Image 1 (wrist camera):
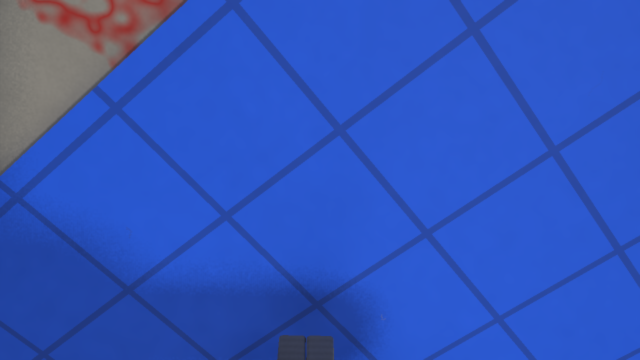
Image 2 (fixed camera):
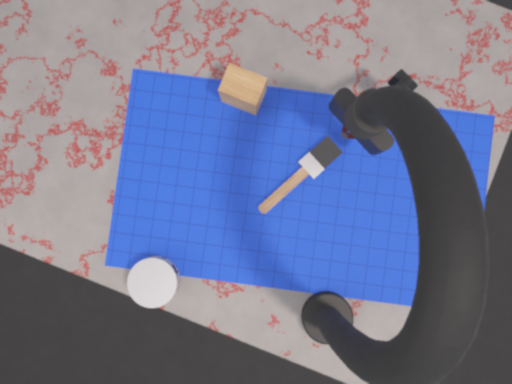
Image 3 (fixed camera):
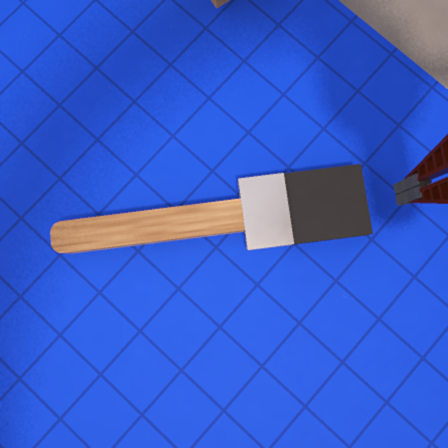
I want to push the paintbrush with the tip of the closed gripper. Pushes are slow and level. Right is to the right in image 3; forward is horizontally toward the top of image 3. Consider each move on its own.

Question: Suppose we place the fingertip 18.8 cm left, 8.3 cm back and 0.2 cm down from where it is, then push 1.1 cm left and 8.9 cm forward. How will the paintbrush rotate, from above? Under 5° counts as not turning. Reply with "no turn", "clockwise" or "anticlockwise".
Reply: clockwise

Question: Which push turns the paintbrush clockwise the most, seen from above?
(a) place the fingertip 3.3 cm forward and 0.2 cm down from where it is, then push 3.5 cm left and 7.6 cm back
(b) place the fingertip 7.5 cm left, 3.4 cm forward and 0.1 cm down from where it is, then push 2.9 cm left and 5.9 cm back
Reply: (a)

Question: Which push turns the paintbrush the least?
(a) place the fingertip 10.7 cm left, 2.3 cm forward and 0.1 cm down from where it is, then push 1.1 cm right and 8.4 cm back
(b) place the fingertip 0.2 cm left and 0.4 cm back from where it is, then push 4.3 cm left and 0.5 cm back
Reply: (b)

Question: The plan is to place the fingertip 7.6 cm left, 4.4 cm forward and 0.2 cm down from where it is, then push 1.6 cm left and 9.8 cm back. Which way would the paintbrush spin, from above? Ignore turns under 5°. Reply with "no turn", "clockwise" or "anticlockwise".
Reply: clockwise

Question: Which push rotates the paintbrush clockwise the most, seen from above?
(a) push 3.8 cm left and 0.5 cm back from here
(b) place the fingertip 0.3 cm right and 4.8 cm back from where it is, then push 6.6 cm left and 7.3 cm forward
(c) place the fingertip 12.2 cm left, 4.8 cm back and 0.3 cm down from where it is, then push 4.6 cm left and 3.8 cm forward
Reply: (c)

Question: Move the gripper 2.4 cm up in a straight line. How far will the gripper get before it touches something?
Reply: All the way

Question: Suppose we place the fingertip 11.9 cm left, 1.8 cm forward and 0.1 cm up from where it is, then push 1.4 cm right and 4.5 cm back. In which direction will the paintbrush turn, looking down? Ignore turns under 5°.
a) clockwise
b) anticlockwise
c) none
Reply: b

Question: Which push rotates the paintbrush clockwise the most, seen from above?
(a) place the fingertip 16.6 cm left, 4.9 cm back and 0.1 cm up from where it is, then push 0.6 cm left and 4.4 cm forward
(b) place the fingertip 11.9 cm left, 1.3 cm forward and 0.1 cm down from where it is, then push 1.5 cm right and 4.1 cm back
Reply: (a)

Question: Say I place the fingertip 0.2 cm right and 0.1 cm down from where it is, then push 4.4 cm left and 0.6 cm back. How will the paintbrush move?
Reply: It slides along with almost no turn.

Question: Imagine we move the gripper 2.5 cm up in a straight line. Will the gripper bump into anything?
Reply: No
